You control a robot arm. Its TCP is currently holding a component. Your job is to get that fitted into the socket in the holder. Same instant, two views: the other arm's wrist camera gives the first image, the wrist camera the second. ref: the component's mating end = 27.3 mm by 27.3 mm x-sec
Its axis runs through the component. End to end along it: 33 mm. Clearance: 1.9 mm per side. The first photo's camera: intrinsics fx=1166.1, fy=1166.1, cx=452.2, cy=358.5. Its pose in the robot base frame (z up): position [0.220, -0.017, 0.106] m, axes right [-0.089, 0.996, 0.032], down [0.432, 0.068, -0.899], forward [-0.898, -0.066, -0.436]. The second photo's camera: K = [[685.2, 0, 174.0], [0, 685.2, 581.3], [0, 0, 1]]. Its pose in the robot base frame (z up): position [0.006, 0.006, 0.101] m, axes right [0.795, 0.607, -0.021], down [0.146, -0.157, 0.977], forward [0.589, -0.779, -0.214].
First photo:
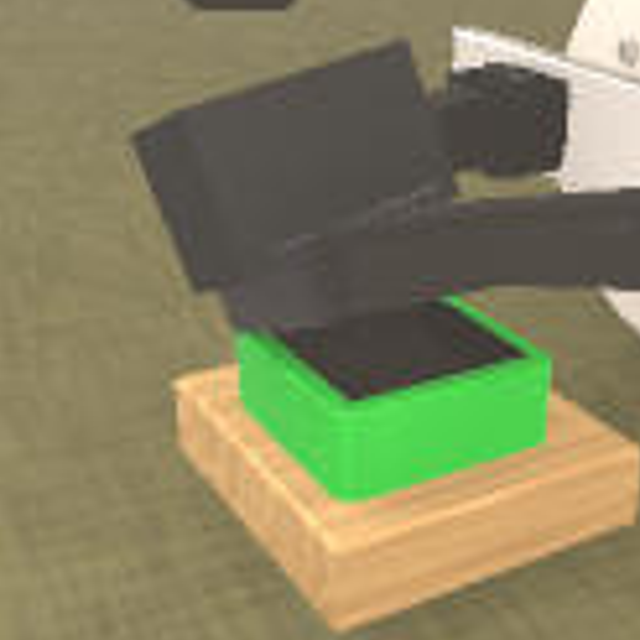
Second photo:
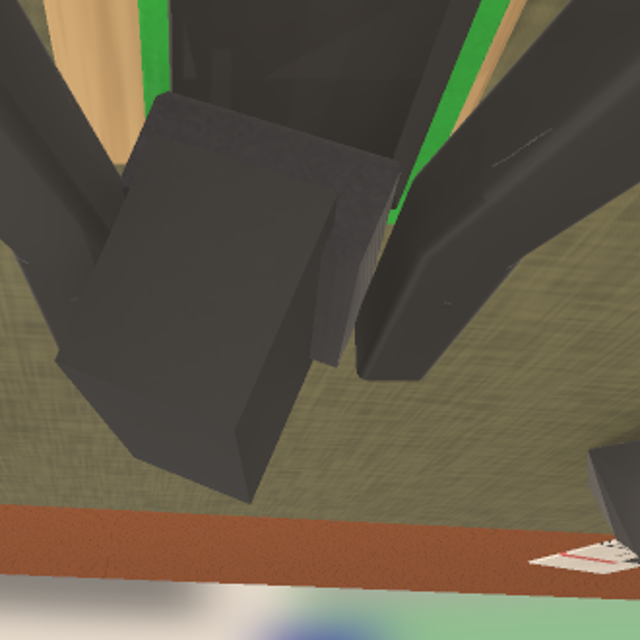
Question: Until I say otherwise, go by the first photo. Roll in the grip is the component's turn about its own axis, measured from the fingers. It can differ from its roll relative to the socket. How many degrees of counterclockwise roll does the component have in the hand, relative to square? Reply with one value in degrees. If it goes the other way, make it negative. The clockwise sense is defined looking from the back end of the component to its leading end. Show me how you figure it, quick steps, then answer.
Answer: Across its leading end, its midline runs from (278, 331) to (416, 268)
Square in the fingers, that would run from (273, 331) to (421, 267)
So it's rolled about 8° counterclockwise
Answer: 8
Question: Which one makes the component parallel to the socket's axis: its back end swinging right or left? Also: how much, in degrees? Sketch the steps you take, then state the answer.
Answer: Leading end at (349, 298)
30 mm back along its center line: (277, 106)
If it were straight, that would be at (348, 100)
The difference has a component of 73.9 px left
At about 7.05 px/mm, that's 73.9 / 7.05 = 10.5 mm
Its back end leans asin(10.5 / 30) = 20° that way, so its leading end points right
Answer: Right, 20 degrees
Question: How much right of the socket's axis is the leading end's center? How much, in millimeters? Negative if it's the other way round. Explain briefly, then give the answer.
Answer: Leading end at (349, 298), socket at (390, 338)
Gap along the axis ≈ 7.2 mm
Pushed straight in, it lands at (350, 341)
Its miss has a component of 40.5 px left
Scale that way ≈ 6.5 px/mm
Offset = 40.5 / 6.5 = 6.2 mm
Answer: -6.2
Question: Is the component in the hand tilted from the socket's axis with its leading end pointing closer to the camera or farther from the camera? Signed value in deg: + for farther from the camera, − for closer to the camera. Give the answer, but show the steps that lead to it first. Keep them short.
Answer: If it were straight, the component would be seen about 67° from end-on
It's seen about 83° from end-on
Its back end leans 83 - 67 = 16° farther from the camera, so its leading end points closer to the camera
Answer: -16
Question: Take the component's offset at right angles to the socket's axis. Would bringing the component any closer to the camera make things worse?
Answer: Yes
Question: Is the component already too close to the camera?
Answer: Yes
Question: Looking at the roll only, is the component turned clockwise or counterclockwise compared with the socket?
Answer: Counterclockwise
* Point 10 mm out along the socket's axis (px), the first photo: (391, 278)
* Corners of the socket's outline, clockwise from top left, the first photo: (256, 322), (423, 286), (530, 355), (350, 402)
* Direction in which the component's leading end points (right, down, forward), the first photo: [0.33, 0.92, 0.20]
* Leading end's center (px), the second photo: (279, 201)
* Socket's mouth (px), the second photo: (302, 109)
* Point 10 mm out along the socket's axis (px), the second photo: (304, 182)
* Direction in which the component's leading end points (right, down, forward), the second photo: [0.40, -0.92, 0.01]
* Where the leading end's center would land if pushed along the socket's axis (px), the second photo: (278, 152)
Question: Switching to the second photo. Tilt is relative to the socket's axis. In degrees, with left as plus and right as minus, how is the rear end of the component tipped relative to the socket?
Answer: +24°
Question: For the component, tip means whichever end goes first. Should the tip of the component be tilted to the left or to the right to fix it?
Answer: The tip should be tilted to the left.
